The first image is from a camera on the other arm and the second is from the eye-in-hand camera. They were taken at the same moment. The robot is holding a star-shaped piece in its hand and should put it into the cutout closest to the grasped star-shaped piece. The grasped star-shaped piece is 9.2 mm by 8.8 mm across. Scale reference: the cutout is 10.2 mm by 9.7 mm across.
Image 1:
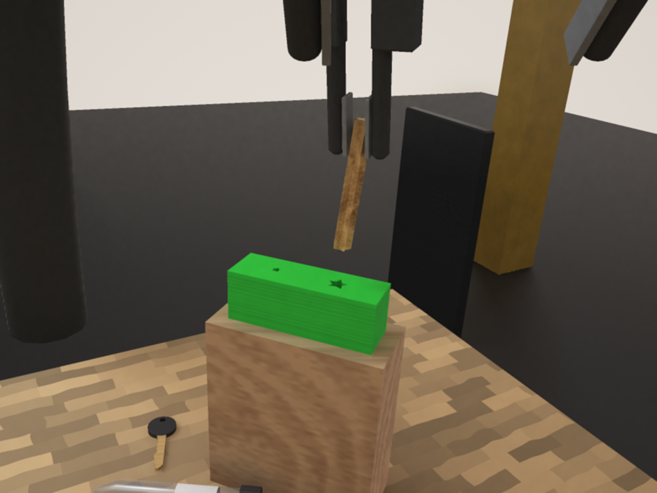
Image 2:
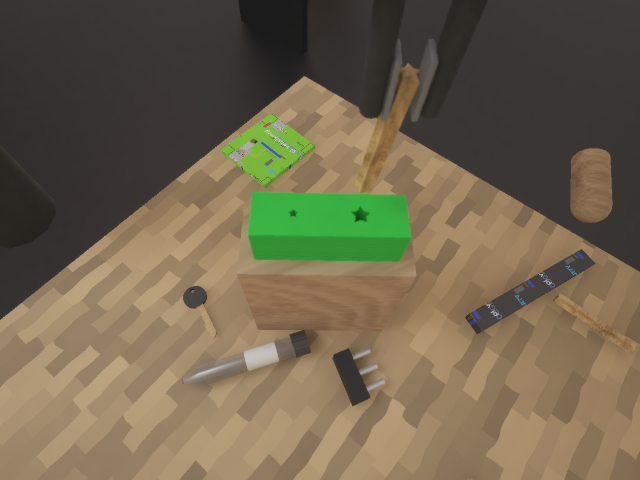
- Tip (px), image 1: [341, 248]
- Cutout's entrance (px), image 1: [337, 283]
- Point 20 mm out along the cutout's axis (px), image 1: [340, 247]
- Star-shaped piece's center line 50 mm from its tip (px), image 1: [357, 152]
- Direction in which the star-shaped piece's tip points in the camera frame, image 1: [-0.14, 0.89, 0.43]
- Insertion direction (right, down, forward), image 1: [-0.05, 0.92, 0.40]
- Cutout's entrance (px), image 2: [361, 214]
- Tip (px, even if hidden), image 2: [364, 188]
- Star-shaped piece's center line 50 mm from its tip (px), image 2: [396, 107]
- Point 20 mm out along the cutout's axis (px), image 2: [366, 191]
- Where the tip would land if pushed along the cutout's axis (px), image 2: [359, 208]
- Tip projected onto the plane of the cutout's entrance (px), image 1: [339, 280]
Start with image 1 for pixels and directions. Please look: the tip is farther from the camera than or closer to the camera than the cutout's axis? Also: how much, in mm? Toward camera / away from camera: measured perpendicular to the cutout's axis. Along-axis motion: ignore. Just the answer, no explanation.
Farther, 3.5 mm
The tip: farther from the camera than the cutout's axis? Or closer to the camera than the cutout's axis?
Farther
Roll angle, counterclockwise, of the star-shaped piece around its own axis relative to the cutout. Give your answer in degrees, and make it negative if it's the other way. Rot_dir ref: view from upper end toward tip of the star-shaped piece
0
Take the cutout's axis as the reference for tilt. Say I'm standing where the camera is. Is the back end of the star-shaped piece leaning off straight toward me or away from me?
Toward
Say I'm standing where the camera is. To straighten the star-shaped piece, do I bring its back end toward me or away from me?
Away
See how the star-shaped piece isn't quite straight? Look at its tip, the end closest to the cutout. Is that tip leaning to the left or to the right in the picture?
Left
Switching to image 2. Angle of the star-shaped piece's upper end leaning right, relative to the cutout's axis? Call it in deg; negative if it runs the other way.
6
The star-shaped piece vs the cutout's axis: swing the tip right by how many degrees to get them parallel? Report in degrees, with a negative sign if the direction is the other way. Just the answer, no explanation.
6
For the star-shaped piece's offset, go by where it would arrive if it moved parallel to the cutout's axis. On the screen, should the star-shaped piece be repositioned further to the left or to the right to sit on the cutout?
It should be repositioned further to the right.
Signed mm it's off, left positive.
1.4 mm
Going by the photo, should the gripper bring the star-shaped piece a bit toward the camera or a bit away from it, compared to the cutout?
A bit toward the camera, 3.2 mm.
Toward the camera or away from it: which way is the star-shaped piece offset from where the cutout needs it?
Away
